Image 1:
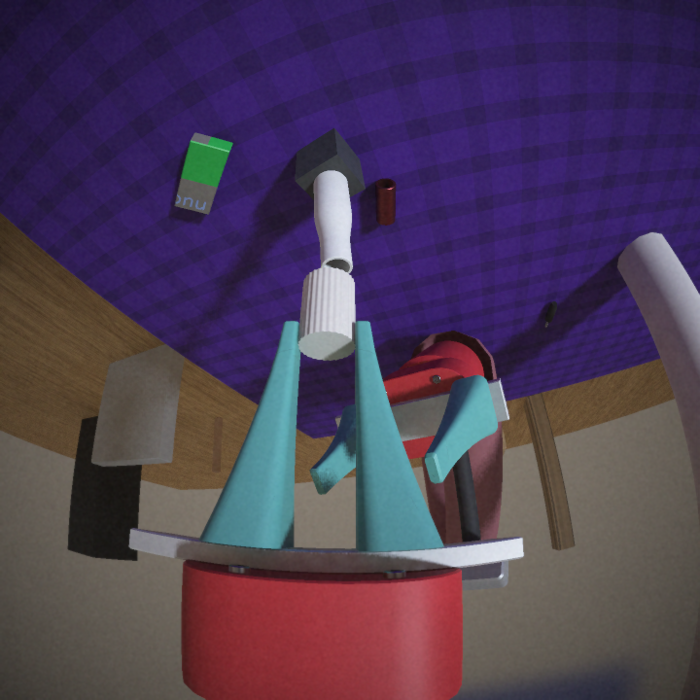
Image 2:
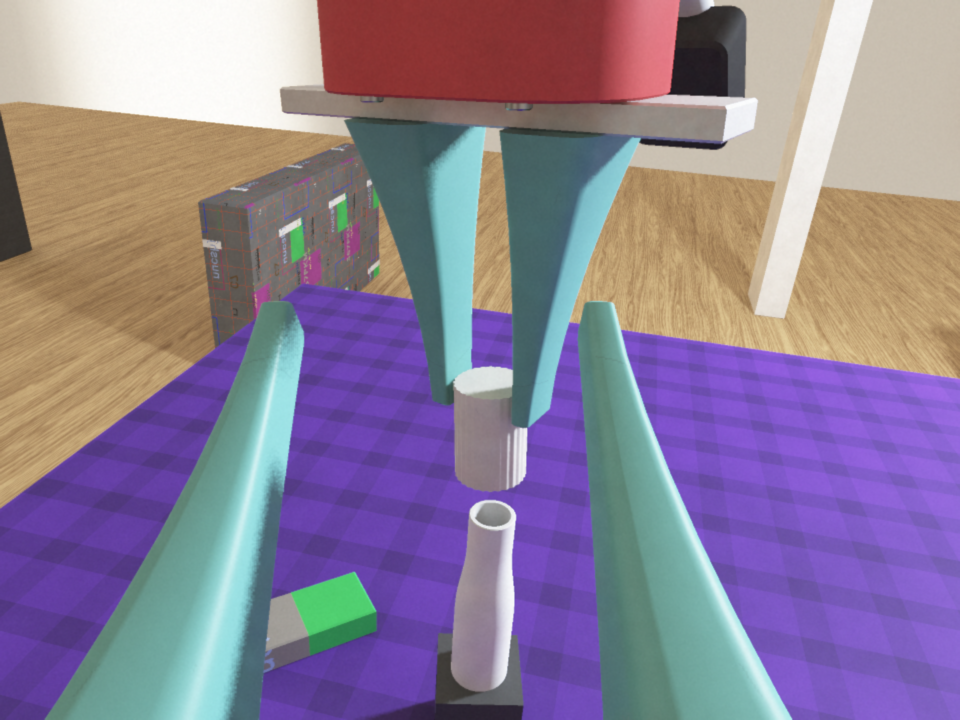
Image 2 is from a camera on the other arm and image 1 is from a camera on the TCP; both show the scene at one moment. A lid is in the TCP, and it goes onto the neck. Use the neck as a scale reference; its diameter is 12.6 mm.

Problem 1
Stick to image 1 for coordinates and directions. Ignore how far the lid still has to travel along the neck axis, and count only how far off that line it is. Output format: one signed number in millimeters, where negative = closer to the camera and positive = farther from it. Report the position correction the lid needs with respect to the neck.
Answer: 3.0
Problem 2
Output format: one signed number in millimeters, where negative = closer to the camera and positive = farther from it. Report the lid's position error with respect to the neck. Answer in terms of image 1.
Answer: -3.0
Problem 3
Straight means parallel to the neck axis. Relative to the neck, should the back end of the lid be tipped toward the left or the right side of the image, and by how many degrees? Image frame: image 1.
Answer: Toward the right side, 4 degrees
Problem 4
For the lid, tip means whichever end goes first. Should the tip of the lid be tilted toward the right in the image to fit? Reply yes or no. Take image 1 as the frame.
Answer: no
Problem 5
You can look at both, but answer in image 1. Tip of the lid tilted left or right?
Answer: Right
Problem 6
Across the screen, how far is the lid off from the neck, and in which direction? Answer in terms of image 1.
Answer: 3.3 mm to the left
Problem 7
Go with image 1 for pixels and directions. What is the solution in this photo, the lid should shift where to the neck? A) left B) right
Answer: B
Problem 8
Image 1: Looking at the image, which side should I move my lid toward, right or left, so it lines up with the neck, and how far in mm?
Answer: Right, 3.3 mm
